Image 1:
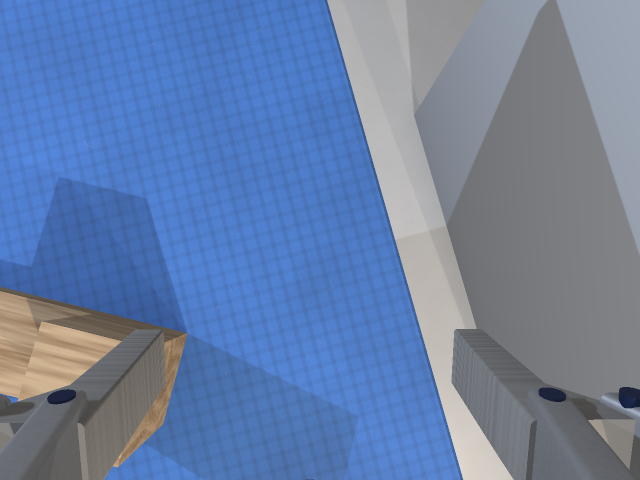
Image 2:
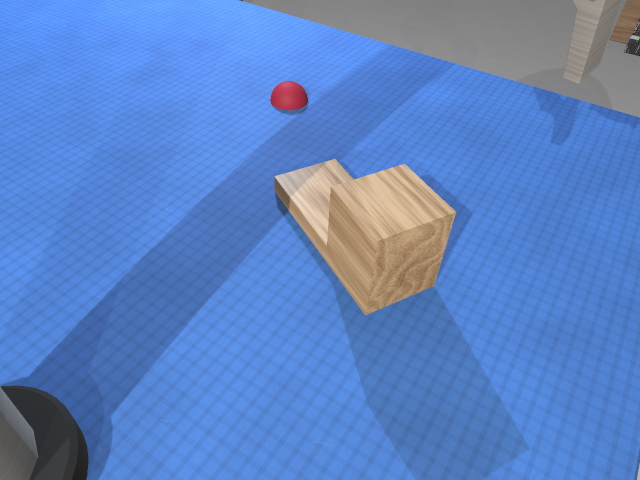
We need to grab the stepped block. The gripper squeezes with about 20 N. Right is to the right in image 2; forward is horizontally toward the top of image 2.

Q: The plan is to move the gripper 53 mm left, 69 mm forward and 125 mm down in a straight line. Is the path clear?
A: No
